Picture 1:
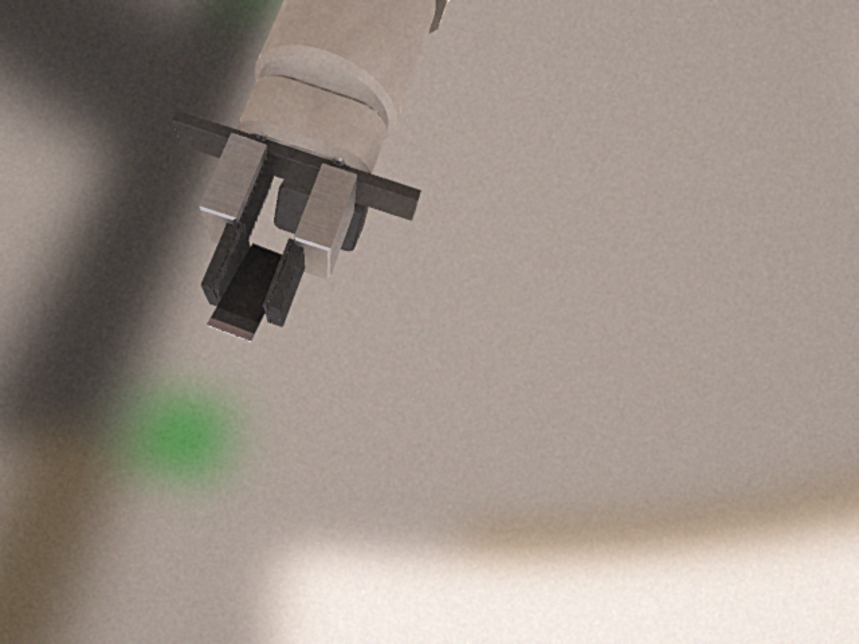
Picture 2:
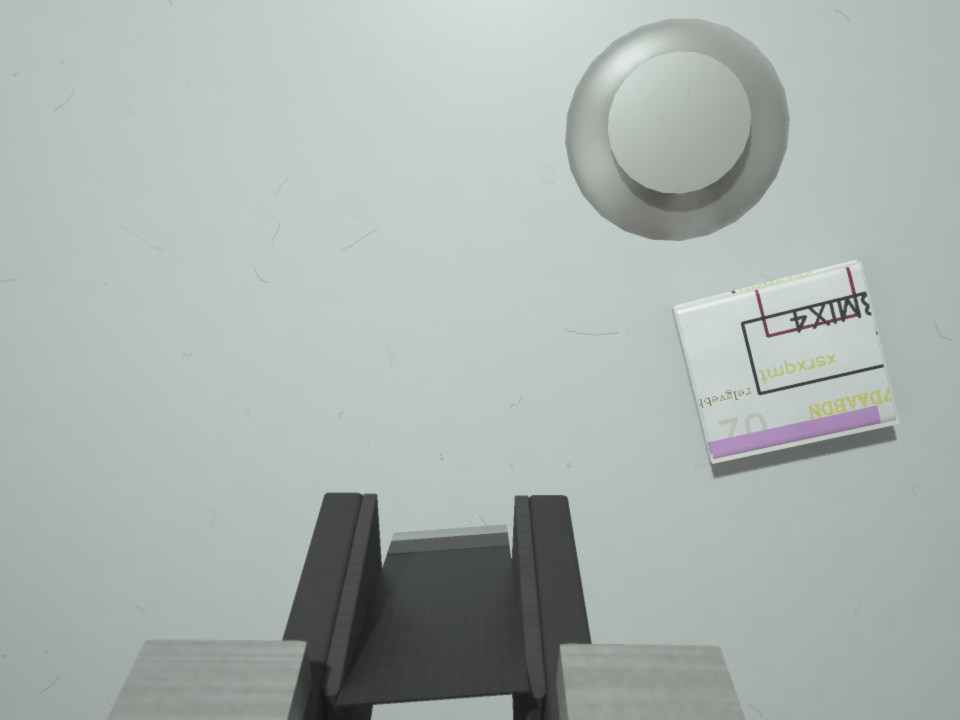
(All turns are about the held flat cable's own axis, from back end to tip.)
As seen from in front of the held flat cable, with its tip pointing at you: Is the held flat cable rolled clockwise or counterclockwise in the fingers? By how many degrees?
clockwise, 5°

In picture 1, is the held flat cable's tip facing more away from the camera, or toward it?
toward

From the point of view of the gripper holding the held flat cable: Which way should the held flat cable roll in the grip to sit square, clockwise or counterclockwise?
clockwise

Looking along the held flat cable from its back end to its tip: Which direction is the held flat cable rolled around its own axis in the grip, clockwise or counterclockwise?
counterclockwise

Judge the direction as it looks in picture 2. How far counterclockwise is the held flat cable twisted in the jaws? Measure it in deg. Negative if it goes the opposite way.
5
